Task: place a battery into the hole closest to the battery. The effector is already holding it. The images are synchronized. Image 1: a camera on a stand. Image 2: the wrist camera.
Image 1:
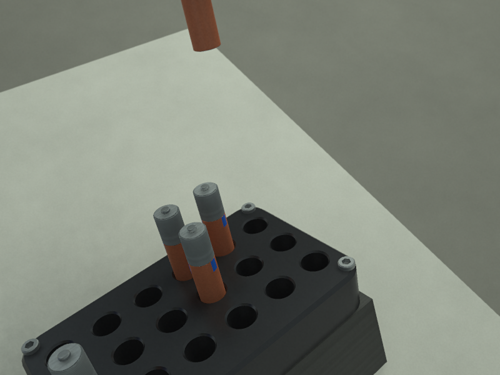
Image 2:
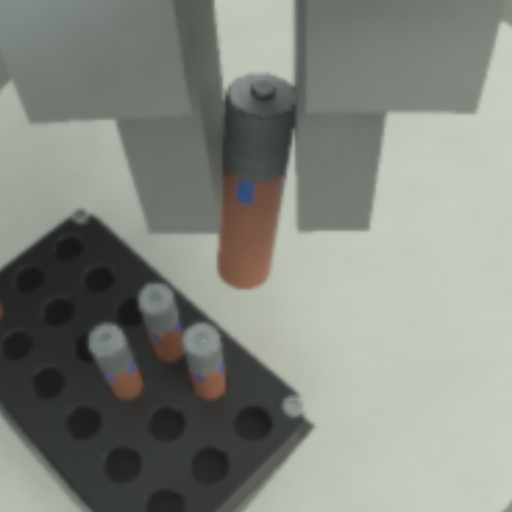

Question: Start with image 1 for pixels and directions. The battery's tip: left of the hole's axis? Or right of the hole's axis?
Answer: Left
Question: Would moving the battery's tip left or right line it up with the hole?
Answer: Right
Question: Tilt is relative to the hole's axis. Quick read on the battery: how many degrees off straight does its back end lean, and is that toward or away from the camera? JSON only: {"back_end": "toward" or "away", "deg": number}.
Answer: {"back_end": "away", "deg": 4.6}
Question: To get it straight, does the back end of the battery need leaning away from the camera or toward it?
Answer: Toward the camera
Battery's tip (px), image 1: [207, 47]
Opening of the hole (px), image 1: [254, 225]
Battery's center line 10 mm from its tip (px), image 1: [200, 20]
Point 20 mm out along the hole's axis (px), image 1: [246, 189]
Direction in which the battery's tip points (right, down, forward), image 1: [0.20, 0.87, 0.45]
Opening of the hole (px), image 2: [252, 421]
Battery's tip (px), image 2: [243, 268]
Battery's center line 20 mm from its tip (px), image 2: [250, 202]
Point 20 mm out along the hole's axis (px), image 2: [251, 398]
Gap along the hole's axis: 84.5 mm
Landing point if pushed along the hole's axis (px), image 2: [250, 416]
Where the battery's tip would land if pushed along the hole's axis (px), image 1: [250, 226]
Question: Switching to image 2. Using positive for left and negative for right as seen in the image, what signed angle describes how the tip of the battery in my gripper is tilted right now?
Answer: 4.5°
